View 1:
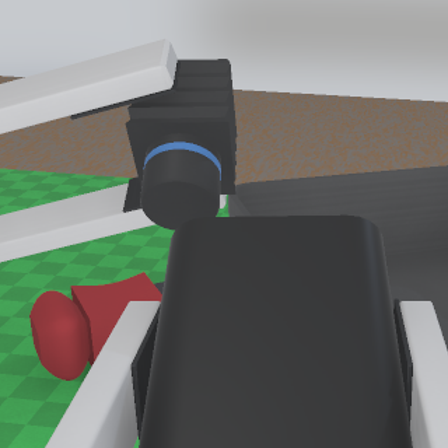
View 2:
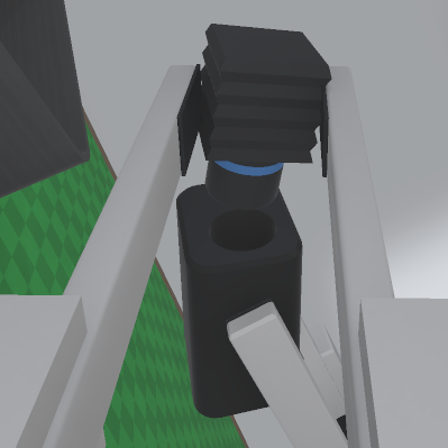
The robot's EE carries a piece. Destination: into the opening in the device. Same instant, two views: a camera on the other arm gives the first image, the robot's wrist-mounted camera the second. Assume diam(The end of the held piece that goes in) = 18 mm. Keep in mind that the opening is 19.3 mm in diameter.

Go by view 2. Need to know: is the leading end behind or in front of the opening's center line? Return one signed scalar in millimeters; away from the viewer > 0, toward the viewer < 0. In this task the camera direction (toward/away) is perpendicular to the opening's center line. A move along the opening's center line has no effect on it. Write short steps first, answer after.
View 2: leading end at (241,189), opening at (242,228)
View 1: leading end at (180,207), opening at (249,270)
Let g be the gap along the axis, d the offset away from view 2's camera, and s the offset to the right in view 2
s ≈ -0.3 mm
In view 2 it looks 9.4 mm out along the axis: 0.8 g + 0.6 d = 9.4
In view 1 it looks -16.4 mm across the axis (right is positive): 0.97 d - 0.25 s = -16.4
Solving: g = 24.5 mm, d = -17.0 mm
Final answer: -17.0

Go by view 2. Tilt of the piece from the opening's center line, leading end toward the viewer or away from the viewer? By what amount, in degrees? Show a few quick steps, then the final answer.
If it were straight, the piece would be seen about 56° from end-on
It's seen about 58° from end-on
Its tail end leans 58 - 56 = 2° away from the viewer, so its leading end points toward the viewer
Final answer: toward, 2°

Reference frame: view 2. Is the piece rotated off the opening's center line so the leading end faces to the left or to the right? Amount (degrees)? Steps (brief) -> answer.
Leading end at (241,189)
30 mm back along its center line: (261,77)
If it were straight, that would be at (239,76)
The difference has a component of 22.0 px to the right
At about 4.39 px/mm, that's 22.0 / 4.39 = 5.0 mm
Its tail end leans asin(5.0 / 30) = 10° that way, so its leading end points to the left
Final answer: left, 10°
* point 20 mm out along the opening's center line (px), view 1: (252,208)
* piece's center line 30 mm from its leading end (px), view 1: (187,117)
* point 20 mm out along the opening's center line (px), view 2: (241,168)
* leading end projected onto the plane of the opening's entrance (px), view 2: (242,269)
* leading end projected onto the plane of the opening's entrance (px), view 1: (168,283)
